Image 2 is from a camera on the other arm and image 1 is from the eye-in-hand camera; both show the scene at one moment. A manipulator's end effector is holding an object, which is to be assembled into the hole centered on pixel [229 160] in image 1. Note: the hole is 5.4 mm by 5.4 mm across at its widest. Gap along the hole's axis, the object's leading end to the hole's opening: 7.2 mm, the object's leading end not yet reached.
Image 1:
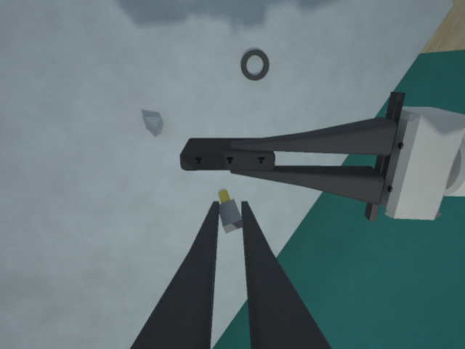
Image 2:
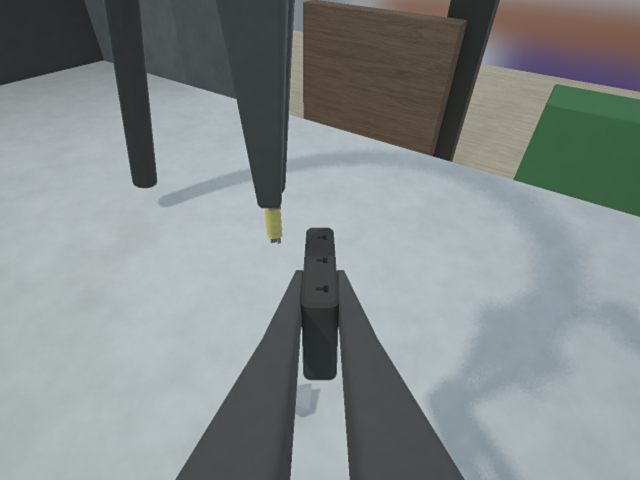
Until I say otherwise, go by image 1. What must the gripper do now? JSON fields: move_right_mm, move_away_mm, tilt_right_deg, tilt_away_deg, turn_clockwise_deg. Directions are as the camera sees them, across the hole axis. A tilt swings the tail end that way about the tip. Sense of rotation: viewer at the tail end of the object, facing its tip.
{"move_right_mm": 5.1, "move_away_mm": -23.8, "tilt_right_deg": -9, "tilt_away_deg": 1, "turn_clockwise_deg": 18}
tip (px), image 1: (222, 191)
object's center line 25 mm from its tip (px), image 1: (227, 206)
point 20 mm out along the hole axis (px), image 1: (229, 169)
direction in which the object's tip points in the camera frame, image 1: [-0.17, -0.36, 0.92]
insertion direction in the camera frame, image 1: [-0.01, -0.38, 0.93]
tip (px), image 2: (275, 241)
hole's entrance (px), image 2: (322, 260)
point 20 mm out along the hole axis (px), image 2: (322, 223)
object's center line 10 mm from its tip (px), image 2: (273, 225)
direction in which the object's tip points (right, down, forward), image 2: [-0.01, 0.80, 0.60]
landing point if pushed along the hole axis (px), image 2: (276, 254)
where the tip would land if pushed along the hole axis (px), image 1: (222, 187)
